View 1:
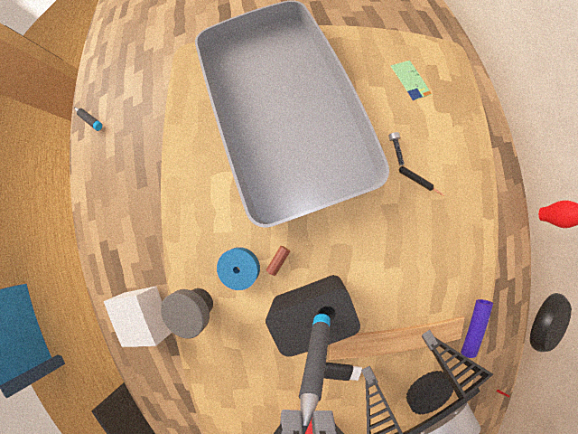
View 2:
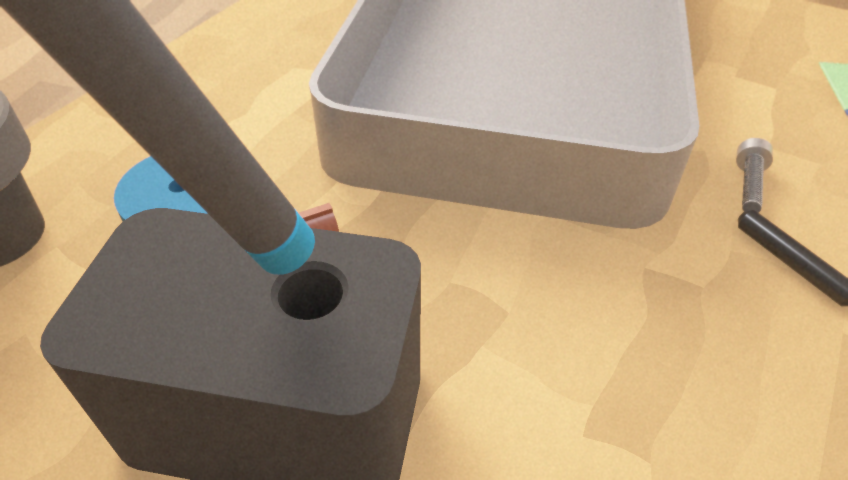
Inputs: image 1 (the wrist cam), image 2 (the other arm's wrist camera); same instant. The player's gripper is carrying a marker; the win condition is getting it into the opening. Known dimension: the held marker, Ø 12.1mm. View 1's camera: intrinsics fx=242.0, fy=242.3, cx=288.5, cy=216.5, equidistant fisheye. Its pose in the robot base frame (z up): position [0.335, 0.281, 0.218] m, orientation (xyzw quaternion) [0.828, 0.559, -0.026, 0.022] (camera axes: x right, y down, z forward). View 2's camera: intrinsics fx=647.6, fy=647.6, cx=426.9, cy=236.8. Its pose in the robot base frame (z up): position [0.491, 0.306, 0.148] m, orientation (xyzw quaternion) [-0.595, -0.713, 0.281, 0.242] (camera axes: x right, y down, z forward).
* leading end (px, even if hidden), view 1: (322, 319)
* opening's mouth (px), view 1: (327, 315)
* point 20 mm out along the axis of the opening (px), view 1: (329, 326)
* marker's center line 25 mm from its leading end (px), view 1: (318, 344)
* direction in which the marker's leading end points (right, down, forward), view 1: [0.20, -0.32, 0.93]
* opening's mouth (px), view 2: (309, 289)
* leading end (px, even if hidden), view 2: (288, 250)
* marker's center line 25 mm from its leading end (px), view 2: (222, 175)
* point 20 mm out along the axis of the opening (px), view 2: (296, 220)
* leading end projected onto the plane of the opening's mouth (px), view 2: (294, 278)
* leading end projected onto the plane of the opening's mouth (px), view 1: (321, 314)
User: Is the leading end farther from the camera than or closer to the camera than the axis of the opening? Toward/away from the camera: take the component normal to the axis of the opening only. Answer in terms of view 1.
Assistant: closer
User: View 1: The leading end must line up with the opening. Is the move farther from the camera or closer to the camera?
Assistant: farther
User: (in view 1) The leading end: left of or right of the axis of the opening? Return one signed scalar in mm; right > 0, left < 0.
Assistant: -4.3
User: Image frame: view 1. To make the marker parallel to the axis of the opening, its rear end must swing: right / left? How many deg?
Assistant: 11.1° right
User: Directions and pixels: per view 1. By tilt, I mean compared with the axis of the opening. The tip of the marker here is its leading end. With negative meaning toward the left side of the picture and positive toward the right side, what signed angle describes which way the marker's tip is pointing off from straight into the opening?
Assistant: +11.1°
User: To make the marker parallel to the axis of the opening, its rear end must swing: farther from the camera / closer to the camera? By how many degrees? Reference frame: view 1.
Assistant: 16.4° closer
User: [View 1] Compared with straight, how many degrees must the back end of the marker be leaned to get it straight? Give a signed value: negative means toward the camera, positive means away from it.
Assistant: -16.4°
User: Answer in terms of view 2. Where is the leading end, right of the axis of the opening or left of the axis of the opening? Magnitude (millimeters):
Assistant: 2.5 mm left
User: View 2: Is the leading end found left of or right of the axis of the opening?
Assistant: left
